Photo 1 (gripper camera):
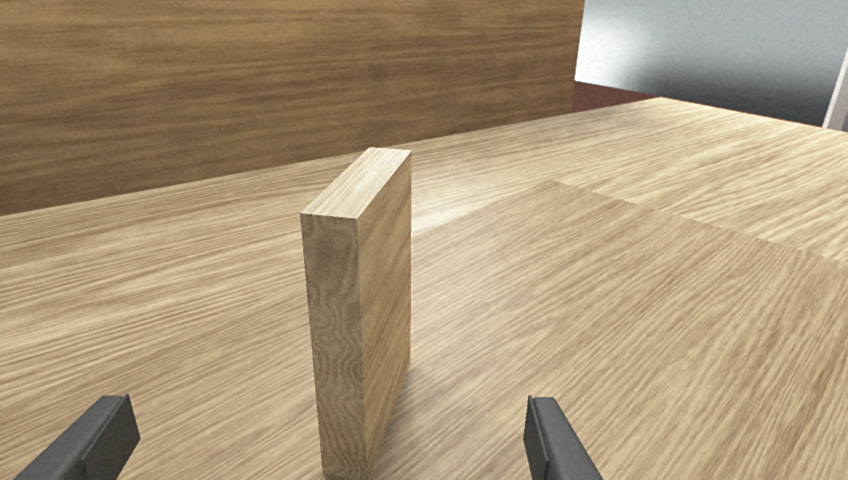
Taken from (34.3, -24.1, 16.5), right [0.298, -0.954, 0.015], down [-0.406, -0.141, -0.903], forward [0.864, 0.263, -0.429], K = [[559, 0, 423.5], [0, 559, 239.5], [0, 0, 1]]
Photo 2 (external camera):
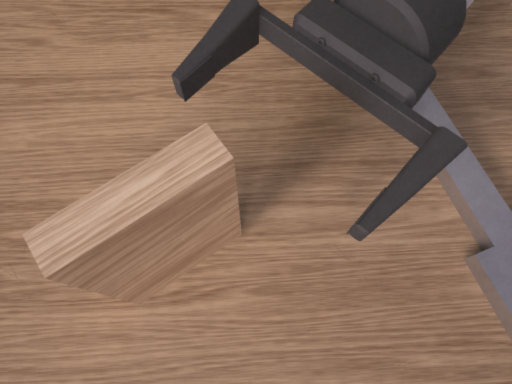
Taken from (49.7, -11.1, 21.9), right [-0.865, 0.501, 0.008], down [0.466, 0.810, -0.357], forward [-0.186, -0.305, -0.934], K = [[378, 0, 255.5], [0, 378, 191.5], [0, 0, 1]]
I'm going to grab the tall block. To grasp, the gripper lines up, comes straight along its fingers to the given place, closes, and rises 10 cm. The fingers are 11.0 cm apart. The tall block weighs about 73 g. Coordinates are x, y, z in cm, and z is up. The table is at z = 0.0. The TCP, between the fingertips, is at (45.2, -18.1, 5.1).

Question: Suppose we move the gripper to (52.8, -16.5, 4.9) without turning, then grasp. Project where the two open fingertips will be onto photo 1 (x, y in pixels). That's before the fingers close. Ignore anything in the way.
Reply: (244, 284) and (513, 286)

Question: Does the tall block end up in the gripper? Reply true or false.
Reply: true
